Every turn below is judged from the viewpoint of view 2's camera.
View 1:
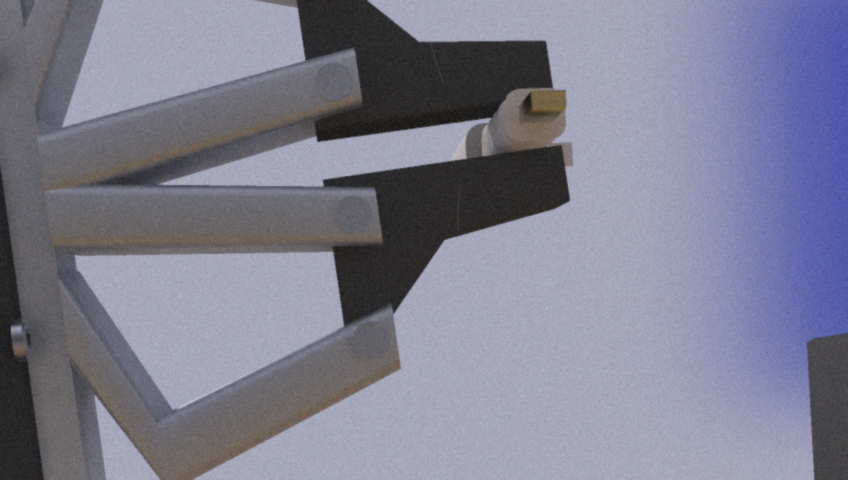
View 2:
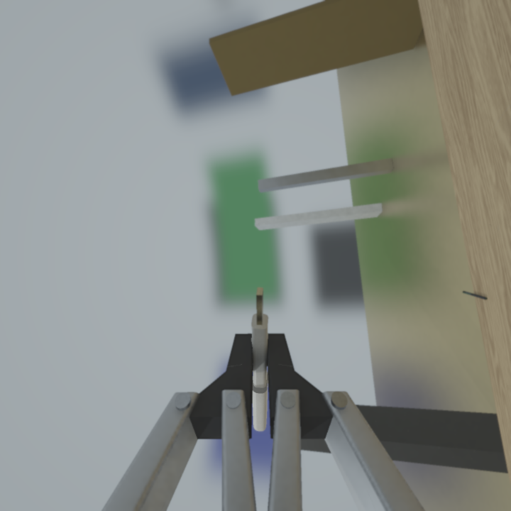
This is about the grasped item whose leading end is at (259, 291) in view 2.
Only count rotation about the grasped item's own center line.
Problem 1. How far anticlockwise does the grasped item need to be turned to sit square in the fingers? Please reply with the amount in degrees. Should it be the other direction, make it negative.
6
